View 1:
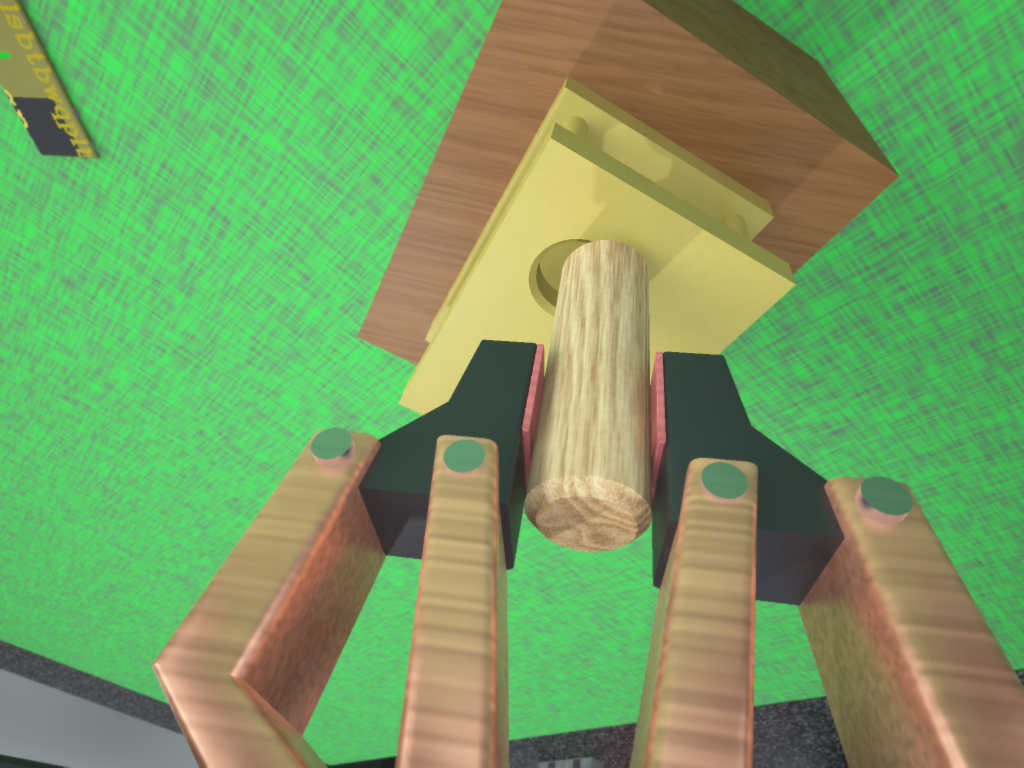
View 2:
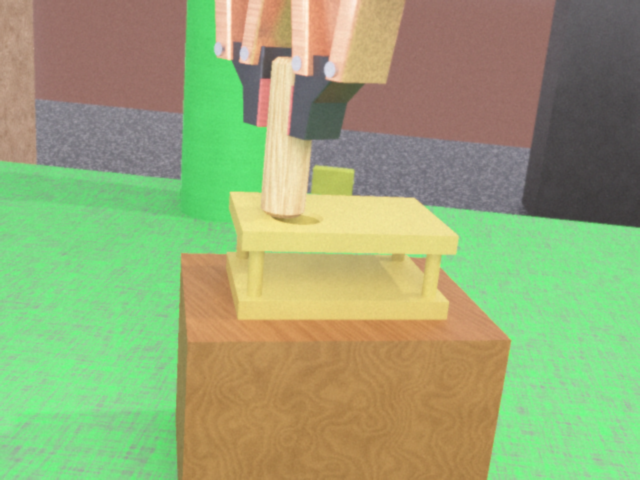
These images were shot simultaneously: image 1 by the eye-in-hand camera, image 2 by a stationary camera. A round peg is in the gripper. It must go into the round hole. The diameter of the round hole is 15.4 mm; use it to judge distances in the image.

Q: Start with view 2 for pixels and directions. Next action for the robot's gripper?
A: Move the round peg 5 mm right and 2 mm closer to the camera. Then push it straight in.
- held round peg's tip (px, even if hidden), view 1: [604, 272]
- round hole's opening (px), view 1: [577, 282]
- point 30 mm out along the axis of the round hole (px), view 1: [561, 400]
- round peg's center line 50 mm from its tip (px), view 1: [586, 516]
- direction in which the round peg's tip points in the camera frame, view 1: [0.15, -0.70, 0.69]
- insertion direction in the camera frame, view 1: [0.16, -0.69, 0.71]
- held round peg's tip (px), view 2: [282, 213]
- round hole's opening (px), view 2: [297, 217]
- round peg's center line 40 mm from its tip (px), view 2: [293, 94]
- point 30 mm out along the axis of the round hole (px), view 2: [304, 128]
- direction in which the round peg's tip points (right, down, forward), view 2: [-0.10, 0.95, 0.28]
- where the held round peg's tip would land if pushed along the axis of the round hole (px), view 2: [282, 214]
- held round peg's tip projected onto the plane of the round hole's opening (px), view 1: [605, 271]
